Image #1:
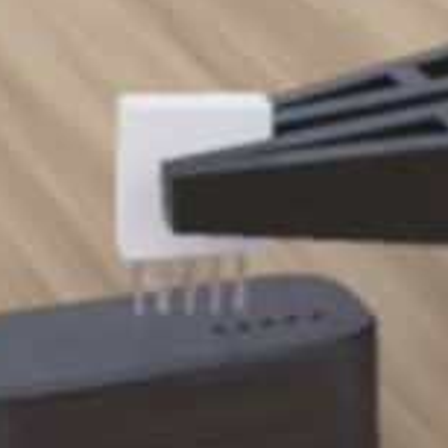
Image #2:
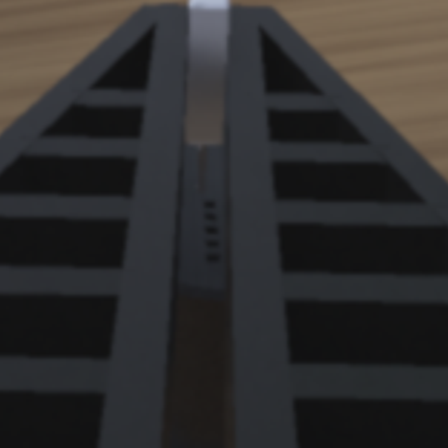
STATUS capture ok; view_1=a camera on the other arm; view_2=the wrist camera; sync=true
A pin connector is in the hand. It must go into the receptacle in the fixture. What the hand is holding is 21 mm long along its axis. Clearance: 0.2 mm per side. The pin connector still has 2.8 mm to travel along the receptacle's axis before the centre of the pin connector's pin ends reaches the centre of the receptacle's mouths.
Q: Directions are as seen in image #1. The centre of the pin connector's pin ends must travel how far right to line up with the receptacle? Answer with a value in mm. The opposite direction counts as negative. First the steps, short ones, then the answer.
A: Leading end at [188, 311], receptacle at [268, 322]
Gap along the axis ≈ 2.8 mm
Pushed straight in, it lands at [190, 338]
Its miss has a component of 78.6 px left
Scale that way ≈ 10.15 px/mm
Offset = 78.6 / 10.15 = 7.7 mm
So: 7.7
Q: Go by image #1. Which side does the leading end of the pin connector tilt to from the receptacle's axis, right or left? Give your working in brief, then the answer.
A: Leading end at [188, 311]
20 mm back along its center line: [195, 108]
If it were straight, that would be at [176, 108]
The difference has a component of 18.8 px right
At about 10.81 px/mm, that's 18.8 / 10.81 = 1.7 mm
Its back end leans asin(1.7 / 20) = 5° that way, so its leading end points left
So: Left
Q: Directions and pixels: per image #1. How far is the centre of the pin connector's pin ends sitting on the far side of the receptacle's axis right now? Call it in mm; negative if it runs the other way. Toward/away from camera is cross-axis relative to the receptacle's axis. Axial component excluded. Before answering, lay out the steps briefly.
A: Image #1: leading end at [188, 311], receptacle at [268, 322]
Image #2: leading end at [201, 163], receptacle at [211, 229]
Let g be the gap along the axis, d the offset away from image #1's camera, and s the offset to the right in image #1
s ≈ -7.7 mm
In image #1 it looks 1.4 mm out along the axis: 0.93 g + 0.37 d + 0.01 s = 1.4
In image #2 it looks -1.4 mm across the axis (right is positive): 0.98 d - 0.21 s = -1.4
Solving: g = 2.8 mm, d = -3.1 mm
So: -3.1
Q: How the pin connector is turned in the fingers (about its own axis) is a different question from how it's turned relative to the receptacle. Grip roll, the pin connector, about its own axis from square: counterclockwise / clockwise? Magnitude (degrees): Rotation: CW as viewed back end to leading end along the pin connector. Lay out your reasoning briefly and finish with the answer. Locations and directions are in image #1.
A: Across its leading end, its midline runs from [133, 314] to [242, 308]
Square in the fingers, that would run from [133, 314] to [242, 308]
So it's rolled about 0°
So: 0°
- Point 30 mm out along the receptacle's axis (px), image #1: [255, 19]
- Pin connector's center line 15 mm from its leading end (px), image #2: [207, 28]
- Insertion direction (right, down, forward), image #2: [-0.05, 0.95, 0.31]
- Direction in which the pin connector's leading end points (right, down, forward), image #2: [-0.04, 0.92, 0.39]
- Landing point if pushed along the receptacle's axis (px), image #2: [200, 188]
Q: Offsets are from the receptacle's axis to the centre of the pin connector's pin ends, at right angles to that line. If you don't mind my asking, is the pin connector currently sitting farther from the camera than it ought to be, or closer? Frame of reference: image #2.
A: farther
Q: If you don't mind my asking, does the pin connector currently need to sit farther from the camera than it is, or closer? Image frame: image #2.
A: closer
